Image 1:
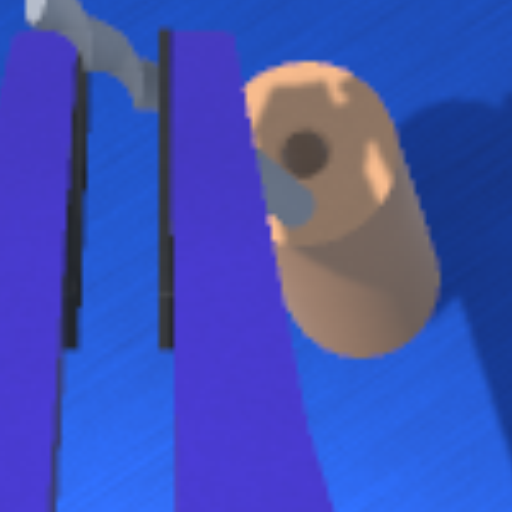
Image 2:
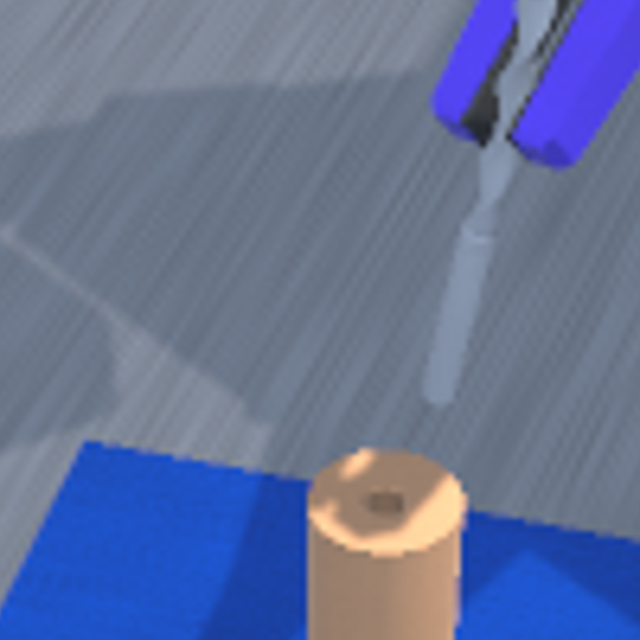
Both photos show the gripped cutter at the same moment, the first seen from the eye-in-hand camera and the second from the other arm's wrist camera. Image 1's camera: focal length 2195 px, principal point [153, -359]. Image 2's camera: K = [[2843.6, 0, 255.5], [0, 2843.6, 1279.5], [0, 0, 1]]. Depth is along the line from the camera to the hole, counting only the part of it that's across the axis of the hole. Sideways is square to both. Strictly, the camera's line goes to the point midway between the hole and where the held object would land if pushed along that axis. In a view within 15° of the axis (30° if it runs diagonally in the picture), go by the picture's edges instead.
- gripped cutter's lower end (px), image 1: [296, 207]
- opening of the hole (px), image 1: [304, 151]
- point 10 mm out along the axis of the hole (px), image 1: [289, 119]
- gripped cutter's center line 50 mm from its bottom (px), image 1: [68, 23]
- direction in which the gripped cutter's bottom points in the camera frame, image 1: [0.39, 0.47, 0.79]
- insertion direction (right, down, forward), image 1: [0.19, 0.50, 0.85]
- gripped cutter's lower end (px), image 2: [437, 394]
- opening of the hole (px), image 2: [385, 500]
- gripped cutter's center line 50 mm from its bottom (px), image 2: [529, 31]
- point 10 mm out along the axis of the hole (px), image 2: [388, 430]
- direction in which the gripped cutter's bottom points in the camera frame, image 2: [-0.12, 0.44, 0.89]
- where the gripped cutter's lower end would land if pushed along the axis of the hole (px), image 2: [433, 466]
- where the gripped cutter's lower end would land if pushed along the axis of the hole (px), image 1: [310, 237]
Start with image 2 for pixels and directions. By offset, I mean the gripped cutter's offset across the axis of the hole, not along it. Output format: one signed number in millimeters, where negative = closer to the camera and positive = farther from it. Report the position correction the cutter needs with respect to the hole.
-6.3
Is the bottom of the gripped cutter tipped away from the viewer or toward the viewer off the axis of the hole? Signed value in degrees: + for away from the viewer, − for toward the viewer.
8.3
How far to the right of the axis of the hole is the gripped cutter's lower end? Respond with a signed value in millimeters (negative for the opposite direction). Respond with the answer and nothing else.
5.4
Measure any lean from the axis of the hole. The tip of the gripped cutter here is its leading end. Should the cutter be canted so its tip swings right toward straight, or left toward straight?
Right
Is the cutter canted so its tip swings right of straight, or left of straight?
Left
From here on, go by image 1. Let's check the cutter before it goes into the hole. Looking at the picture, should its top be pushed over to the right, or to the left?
Right
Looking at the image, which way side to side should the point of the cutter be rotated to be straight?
Left
